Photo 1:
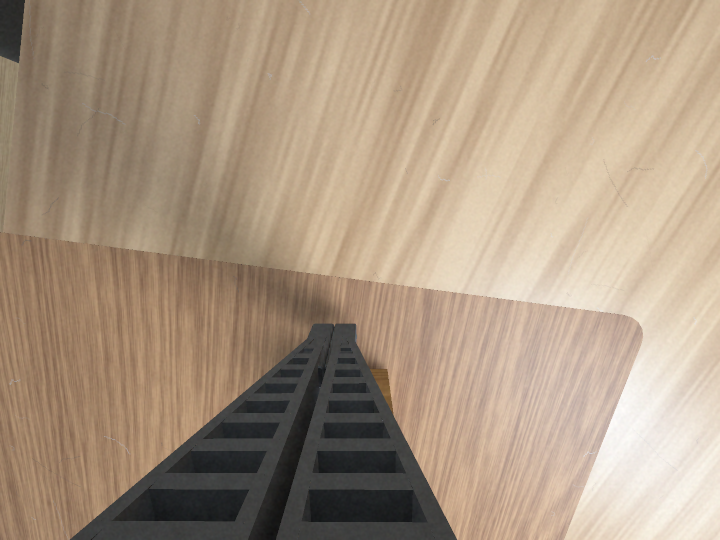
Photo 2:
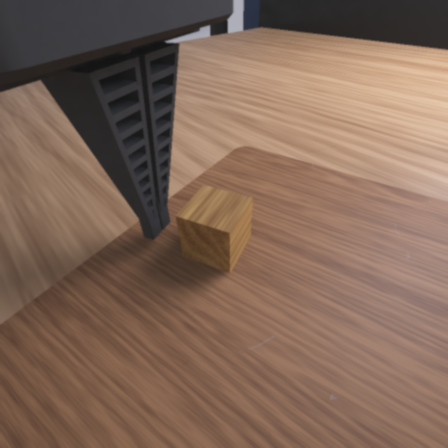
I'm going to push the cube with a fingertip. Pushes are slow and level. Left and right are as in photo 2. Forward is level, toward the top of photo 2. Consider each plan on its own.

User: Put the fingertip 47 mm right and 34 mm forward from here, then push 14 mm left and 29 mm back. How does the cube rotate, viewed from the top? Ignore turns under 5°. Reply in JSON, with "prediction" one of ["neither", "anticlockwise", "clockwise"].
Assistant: {"prediction": "anticlockwise"}

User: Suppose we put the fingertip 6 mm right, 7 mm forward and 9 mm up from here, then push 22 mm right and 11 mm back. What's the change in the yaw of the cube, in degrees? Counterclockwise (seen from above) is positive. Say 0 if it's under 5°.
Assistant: 0

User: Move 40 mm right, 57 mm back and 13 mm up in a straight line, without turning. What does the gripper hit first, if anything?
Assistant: The cube

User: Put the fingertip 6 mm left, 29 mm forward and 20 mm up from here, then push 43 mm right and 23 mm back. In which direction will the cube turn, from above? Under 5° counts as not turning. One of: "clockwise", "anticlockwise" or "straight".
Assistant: clockwise

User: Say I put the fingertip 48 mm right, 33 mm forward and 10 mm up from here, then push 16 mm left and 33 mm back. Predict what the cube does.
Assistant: It slides, and turns counterclockwise by about 30° (seen from above).

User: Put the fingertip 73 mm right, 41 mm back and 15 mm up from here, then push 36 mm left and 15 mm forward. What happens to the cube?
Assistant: It slides, and turns clockwise by about 20° (seen from above).

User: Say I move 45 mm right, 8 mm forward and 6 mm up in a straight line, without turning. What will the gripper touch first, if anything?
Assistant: The cube

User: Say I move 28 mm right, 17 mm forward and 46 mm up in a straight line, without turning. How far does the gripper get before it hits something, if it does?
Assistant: All the way

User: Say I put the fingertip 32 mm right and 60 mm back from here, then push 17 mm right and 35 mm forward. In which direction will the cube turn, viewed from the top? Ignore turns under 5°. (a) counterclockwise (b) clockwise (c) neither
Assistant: a

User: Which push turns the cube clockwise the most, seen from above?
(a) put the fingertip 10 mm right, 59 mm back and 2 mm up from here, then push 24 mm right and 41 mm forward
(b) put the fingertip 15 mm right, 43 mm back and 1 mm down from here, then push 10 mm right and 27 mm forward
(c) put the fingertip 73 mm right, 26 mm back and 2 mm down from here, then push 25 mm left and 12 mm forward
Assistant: (b)

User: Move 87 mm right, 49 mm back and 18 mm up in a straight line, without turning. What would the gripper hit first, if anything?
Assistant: The cube
